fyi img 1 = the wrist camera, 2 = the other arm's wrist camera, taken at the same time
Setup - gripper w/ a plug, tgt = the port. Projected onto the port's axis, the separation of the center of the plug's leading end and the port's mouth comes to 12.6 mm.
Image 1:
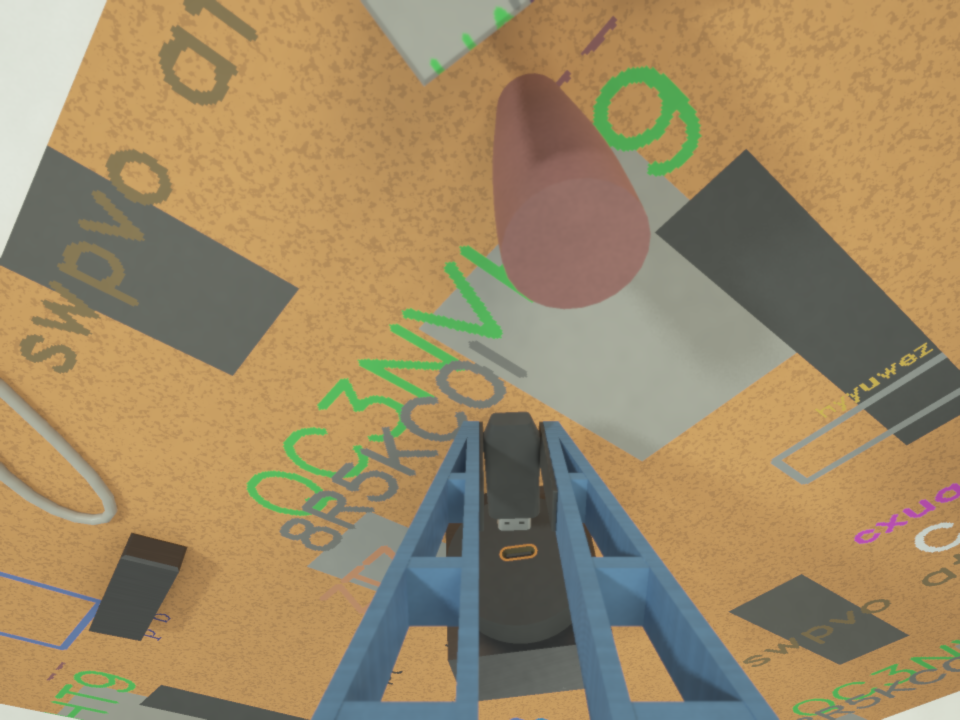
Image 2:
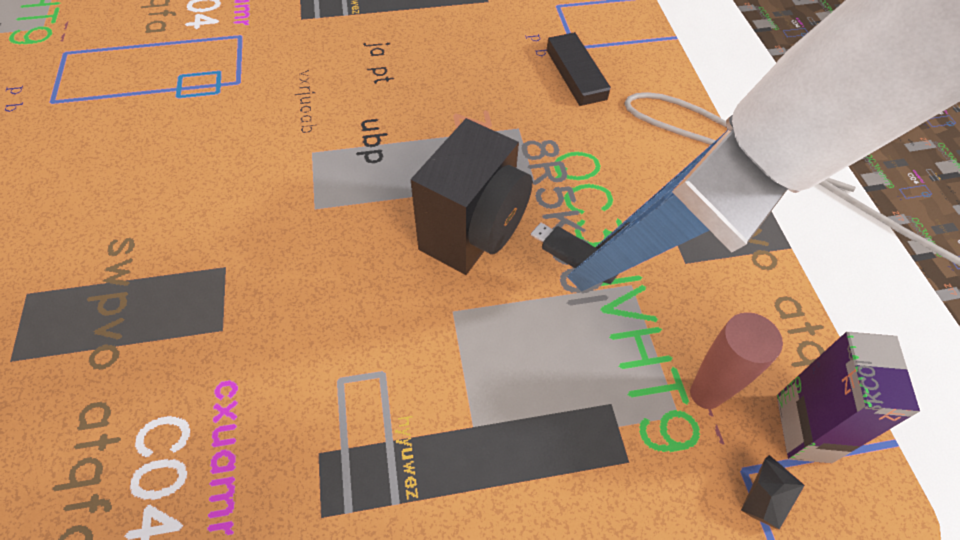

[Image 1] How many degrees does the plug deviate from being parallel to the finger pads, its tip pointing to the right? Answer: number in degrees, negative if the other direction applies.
+3.2
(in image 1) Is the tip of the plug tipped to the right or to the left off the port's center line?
left
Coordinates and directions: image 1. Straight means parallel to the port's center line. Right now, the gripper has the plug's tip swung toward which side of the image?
Left
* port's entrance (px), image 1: (518, 552)
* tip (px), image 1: (514, 526)
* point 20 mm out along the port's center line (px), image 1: (509, 507)
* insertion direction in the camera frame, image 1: [0.15, 0.75, 0.65]
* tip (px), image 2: (535, 228)
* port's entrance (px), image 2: (510, 216)
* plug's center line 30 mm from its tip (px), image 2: (596, 264)
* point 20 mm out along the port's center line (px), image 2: (551, 236)
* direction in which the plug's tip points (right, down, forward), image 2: [-0.80, -0.51, 0.32]
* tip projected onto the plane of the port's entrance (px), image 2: (510, 216)
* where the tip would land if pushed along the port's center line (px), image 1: (519, 554)
